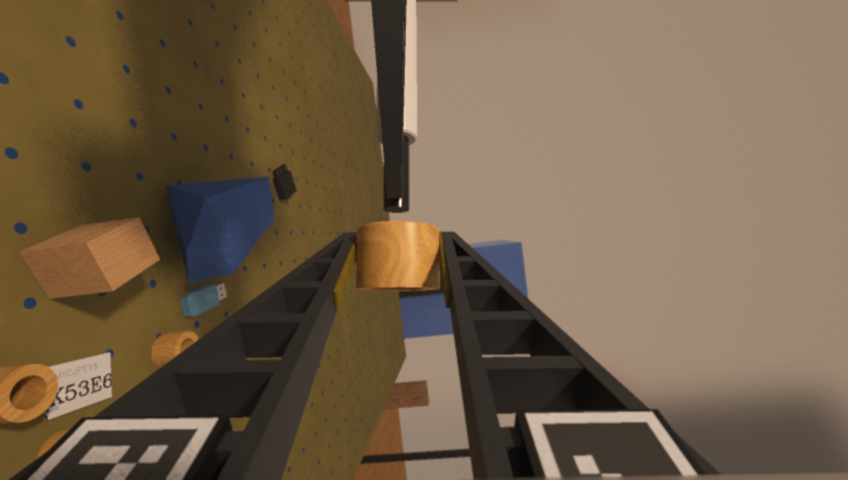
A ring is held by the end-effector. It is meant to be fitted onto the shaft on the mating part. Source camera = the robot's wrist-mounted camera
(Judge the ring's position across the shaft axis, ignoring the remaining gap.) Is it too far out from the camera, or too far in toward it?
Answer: Too far in toward the camera, 17 mm.
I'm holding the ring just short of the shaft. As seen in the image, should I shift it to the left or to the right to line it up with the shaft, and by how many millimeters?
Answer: To the left, 1 mm
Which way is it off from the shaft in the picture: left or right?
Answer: Right
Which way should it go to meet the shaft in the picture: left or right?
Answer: Left
